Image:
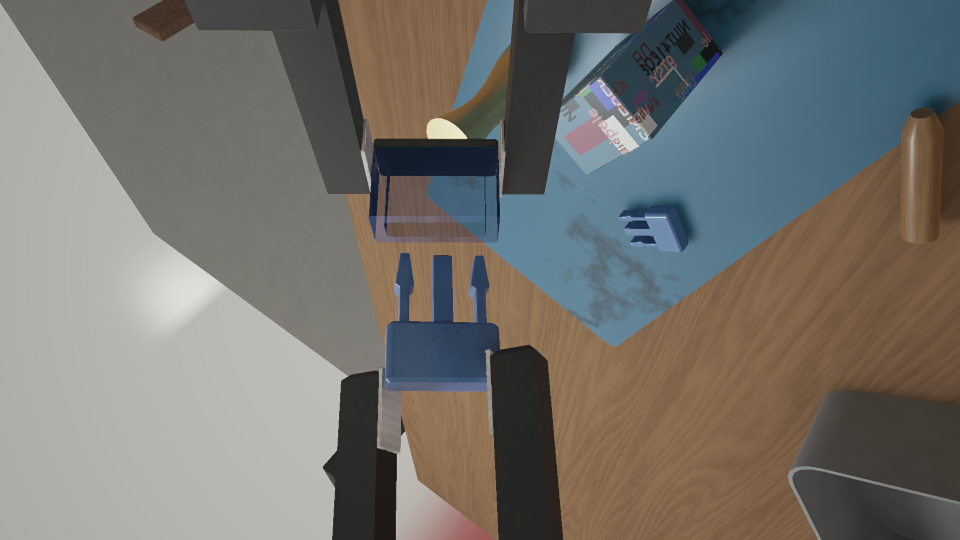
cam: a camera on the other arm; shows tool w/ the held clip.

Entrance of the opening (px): [435, 229]
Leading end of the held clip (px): [441, 260]
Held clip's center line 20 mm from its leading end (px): [442, 327]
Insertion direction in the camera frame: [-0.01, -0.91, 0.40]
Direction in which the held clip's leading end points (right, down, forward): [-0.04, -0.90, 0.43]
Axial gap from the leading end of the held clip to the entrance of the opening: 3 mm
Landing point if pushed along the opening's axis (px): [441, 250]
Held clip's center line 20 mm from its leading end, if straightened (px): [440, 328]
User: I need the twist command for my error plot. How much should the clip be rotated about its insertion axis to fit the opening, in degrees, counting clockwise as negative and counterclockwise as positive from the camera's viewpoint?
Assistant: 8°
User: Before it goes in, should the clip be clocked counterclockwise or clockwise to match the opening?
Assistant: counterclockwise
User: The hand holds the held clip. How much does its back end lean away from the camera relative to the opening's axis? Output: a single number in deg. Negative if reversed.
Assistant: -2
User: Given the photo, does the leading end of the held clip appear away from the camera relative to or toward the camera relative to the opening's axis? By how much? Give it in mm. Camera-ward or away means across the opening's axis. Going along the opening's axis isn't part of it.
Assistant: 13 mm away
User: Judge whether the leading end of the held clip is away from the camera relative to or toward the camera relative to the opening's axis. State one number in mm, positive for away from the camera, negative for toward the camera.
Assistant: +13
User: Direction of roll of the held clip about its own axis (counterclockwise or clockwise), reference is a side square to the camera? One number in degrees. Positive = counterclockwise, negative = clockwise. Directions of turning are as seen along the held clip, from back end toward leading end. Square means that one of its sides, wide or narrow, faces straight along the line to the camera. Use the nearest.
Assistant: -6
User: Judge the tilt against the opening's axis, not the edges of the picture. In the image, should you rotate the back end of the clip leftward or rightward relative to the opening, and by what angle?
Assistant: Leftward, 2°
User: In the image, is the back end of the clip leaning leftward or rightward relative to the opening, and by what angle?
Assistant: Rightward, 2°
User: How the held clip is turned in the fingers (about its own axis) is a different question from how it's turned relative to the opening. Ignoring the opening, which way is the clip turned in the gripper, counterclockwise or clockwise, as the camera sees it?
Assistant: It's turned clockwise in the gripper.
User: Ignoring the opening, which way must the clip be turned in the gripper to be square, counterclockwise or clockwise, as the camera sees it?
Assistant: It must be turned counterclockwise in the gripper.
